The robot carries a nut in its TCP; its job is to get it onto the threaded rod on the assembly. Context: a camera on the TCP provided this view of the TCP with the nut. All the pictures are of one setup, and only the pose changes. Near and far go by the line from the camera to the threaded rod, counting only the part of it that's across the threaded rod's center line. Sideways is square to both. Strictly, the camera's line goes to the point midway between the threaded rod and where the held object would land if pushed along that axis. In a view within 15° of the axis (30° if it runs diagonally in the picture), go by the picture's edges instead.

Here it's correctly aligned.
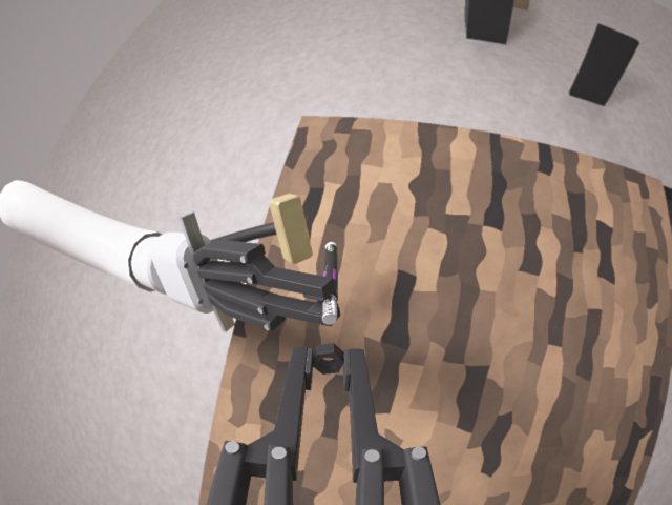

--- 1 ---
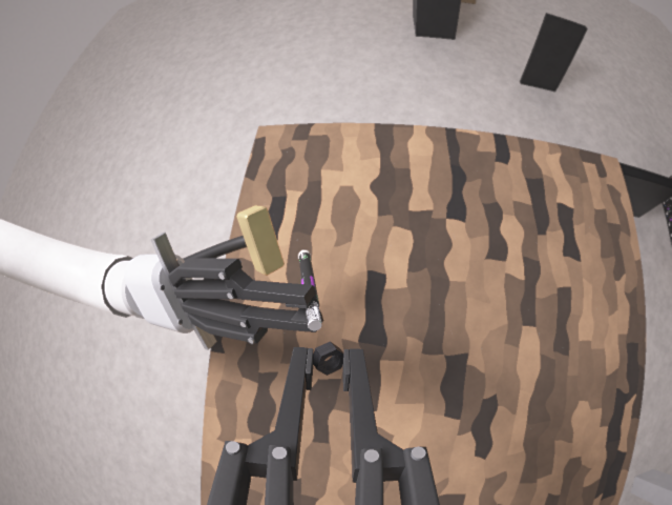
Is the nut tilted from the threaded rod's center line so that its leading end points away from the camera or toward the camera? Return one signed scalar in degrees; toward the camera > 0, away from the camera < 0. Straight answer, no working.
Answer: 0
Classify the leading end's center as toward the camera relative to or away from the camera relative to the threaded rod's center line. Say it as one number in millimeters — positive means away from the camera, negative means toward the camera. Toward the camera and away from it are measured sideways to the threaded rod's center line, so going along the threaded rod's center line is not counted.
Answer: -4
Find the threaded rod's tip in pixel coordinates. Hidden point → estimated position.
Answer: (314, 325)
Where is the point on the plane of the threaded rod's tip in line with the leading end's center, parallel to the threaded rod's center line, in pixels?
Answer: (318, 318)
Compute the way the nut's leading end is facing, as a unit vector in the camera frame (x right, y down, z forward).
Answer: [-0.43, -0.31, 0.85]

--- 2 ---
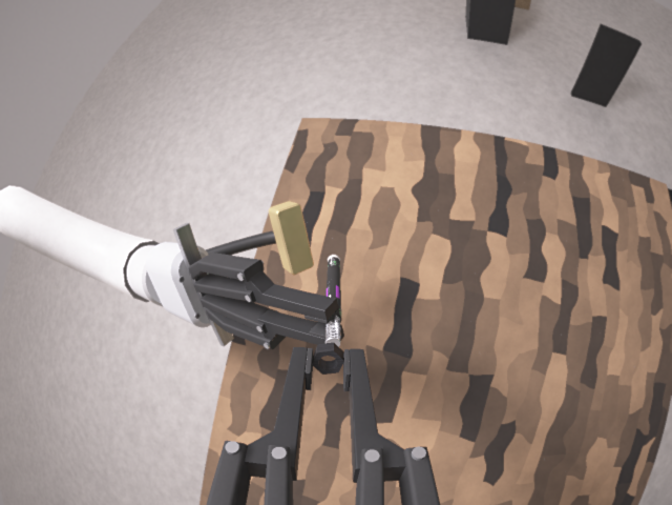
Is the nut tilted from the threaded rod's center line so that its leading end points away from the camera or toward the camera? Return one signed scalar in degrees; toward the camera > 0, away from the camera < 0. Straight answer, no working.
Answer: -6
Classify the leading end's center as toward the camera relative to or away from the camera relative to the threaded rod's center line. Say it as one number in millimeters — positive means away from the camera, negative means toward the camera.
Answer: -4
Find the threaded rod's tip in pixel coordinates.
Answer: (332, 343)
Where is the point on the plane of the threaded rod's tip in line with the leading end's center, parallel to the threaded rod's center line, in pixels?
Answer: (329, 337)
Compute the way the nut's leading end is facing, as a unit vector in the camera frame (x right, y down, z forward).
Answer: [0.02, -0.30, 0.95]

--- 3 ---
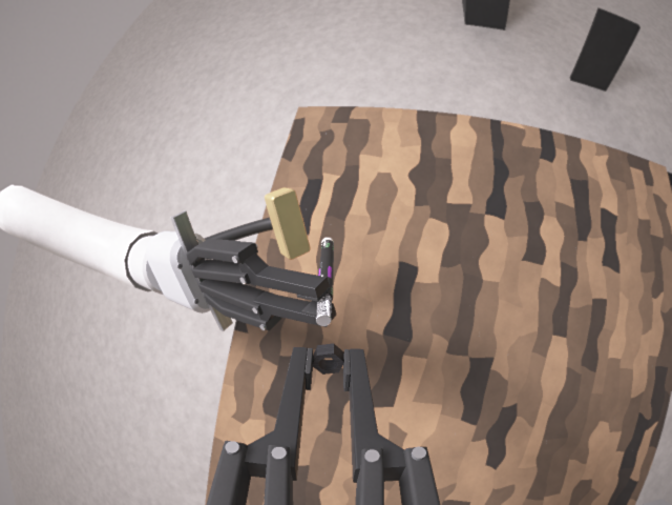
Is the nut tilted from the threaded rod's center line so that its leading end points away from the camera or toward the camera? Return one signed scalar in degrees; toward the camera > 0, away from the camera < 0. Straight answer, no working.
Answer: 0
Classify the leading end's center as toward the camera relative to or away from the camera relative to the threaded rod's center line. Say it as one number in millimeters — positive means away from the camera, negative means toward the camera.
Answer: 2
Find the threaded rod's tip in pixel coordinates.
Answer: (323, 320)
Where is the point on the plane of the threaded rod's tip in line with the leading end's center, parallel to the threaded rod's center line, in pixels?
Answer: (329, 323)
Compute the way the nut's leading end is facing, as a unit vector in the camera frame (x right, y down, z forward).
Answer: [0.01, -0.43, 0.90]

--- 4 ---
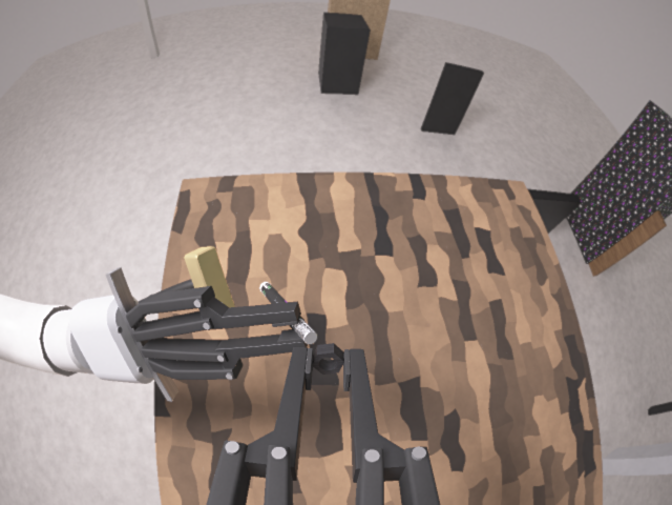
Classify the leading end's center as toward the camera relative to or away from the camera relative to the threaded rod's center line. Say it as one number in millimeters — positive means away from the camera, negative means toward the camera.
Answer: -3
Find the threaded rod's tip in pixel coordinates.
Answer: (310, 338)
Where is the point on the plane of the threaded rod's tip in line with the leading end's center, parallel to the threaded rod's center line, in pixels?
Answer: (308, 333)
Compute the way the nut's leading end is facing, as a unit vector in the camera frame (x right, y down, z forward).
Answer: [0.01, -0.40, 0.92]

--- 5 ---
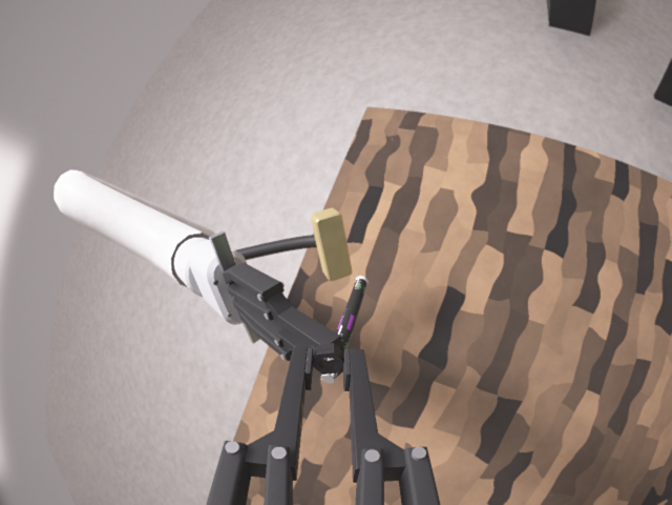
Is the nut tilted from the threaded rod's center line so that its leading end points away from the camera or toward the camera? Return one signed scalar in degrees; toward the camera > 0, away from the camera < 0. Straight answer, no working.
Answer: -8
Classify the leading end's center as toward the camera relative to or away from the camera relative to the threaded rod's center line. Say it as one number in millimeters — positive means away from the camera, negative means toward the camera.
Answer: -26
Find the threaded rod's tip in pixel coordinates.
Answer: (327, 379)
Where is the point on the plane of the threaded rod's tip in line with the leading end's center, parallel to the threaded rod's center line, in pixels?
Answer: (331, 346)
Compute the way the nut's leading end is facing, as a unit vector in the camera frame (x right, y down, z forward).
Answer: [0.01, -0.40, 0.92]

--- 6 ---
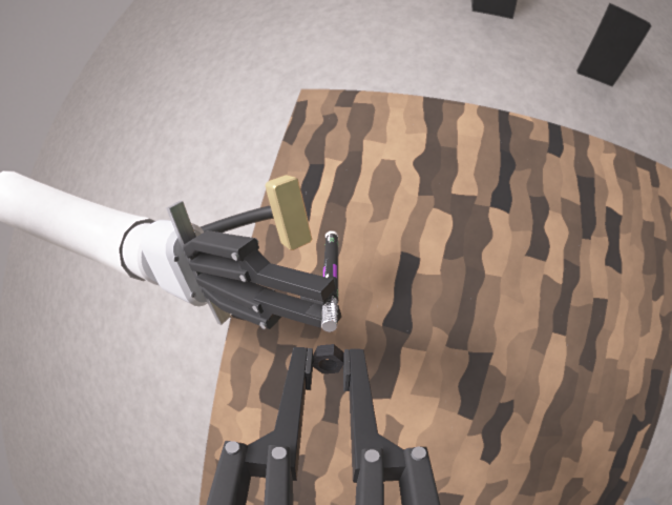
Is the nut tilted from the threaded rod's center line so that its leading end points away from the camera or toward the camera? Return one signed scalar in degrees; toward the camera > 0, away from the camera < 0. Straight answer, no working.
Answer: 0
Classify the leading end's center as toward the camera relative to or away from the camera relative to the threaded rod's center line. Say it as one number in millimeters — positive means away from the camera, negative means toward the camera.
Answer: 4
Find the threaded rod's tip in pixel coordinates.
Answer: (329, 326)
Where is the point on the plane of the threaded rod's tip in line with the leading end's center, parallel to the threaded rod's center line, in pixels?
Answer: (329, 332)
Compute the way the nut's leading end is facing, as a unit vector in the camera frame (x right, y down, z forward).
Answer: [0.03, -0.48, 0.87]

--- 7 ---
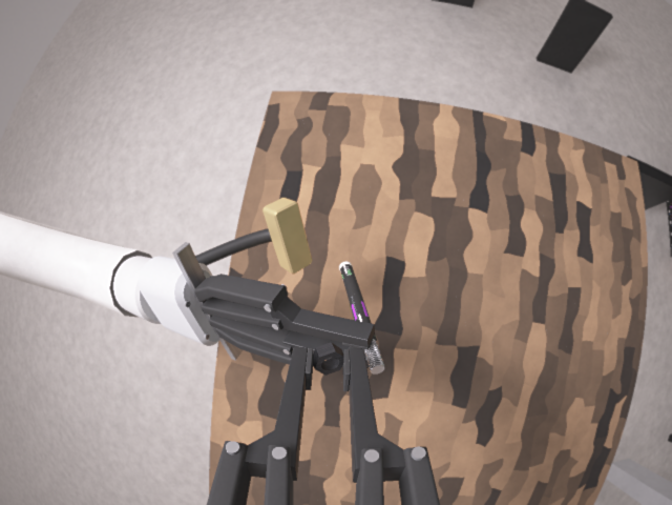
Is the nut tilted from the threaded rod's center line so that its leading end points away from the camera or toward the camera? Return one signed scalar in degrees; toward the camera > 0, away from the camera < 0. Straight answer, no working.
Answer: -5
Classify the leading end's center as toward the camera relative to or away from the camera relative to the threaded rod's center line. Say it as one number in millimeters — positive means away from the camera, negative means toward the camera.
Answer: -25
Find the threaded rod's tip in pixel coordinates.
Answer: (377, 370)
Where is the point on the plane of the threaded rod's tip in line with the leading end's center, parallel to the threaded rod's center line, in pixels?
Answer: (325, 351)
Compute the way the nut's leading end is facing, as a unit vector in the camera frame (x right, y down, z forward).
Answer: [-0.30, -0.40, 0.87]
